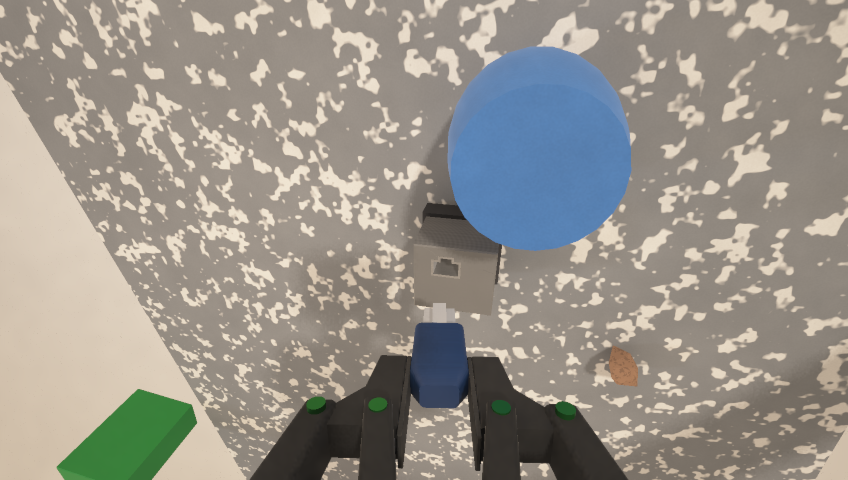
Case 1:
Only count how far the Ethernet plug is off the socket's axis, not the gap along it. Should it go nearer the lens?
No

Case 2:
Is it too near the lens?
Yes

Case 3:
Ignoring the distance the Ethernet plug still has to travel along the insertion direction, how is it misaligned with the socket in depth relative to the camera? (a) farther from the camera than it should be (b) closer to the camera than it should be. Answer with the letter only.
b

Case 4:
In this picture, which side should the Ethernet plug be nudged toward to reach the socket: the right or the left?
It should be nudged toward the left.

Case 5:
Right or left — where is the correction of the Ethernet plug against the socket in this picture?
Left

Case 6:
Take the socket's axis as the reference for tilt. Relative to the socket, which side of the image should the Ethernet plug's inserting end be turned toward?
Right

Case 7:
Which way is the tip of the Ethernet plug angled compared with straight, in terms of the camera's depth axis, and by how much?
Away from the camera, 14°

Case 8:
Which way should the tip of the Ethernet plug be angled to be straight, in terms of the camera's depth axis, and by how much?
Toward the camera, 14°
